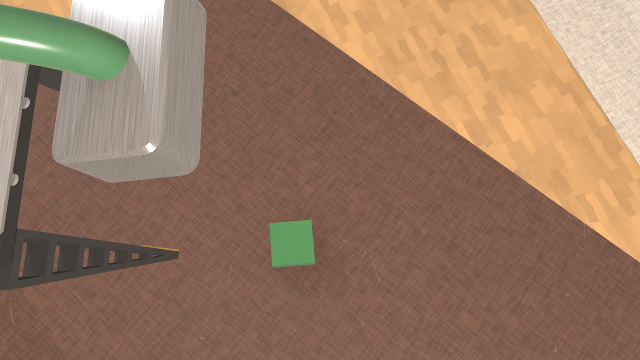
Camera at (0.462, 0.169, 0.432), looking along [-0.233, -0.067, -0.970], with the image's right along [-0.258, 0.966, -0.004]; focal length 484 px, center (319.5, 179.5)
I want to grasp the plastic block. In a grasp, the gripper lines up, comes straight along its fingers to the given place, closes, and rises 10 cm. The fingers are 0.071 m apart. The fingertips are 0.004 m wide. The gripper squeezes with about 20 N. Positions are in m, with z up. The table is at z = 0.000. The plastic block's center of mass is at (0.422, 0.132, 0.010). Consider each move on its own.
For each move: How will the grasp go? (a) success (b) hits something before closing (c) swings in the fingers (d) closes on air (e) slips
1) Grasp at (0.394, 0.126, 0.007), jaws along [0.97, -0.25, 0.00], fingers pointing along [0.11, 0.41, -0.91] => b
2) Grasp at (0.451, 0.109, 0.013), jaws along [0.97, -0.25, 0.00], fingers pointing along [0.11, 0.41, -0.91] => b
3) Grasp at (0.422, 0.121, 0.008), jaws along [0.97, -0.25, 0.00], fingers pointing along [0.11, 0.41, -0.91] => e
